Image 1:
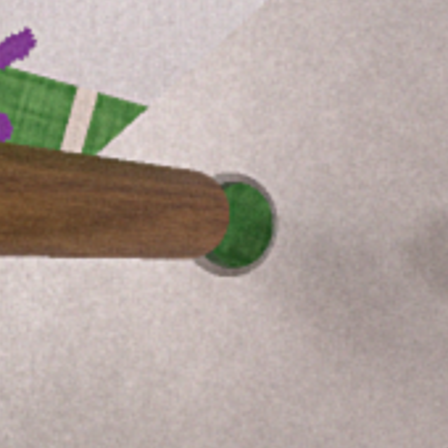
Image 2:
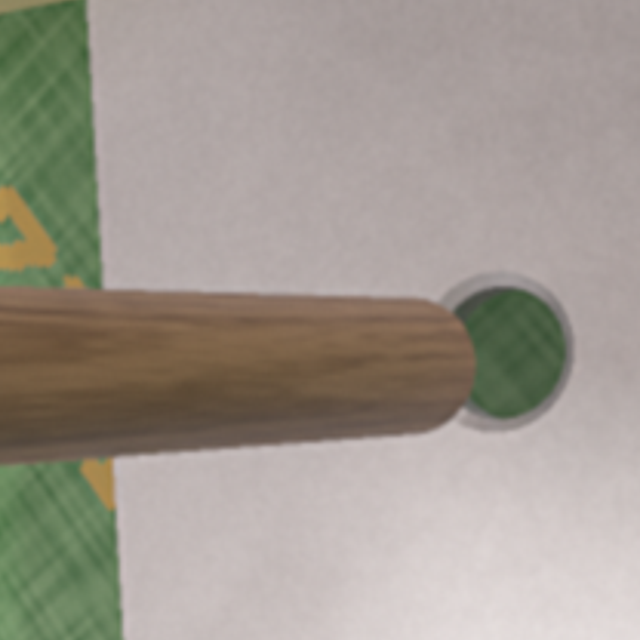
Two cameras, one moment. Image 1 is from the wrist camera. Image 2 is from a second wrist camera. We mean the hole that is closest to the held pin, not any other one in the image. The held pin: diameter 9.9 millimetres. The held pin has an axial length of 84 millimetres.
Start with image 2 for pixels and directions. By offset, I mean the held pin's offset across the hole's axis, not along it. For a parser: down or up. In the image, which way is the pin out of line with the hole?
down
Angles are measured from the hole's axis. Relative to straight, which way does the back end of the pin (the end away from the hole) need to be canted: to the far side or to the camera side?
Camera side
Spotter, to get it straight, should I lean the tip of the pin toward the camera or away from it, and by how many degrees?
Away from the camera, 2°
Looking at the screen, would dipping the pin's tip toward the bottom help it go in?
Yes
